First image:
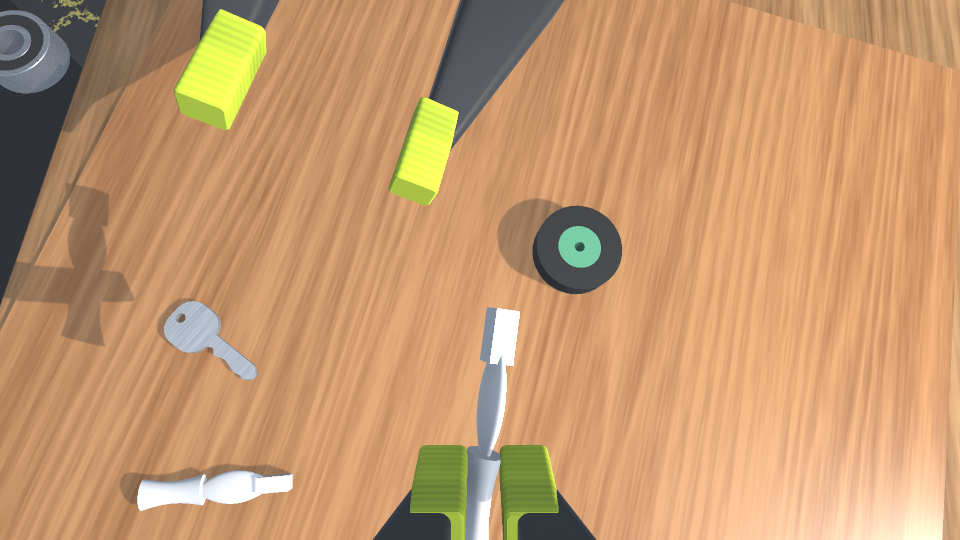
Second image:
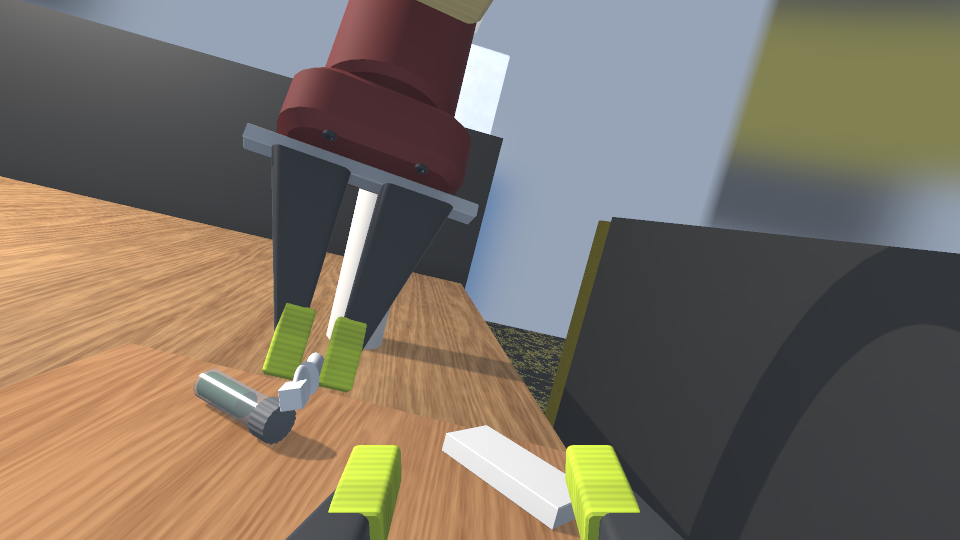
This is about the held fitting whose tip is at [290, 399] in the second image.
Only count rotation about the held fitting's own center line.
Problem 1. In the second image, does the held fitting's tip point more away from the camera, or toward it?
Toward

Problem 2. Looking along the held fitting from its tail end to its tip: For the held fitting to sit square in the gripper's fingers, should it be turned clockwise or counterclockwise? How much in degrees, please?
Counterclockwise, 22.4°
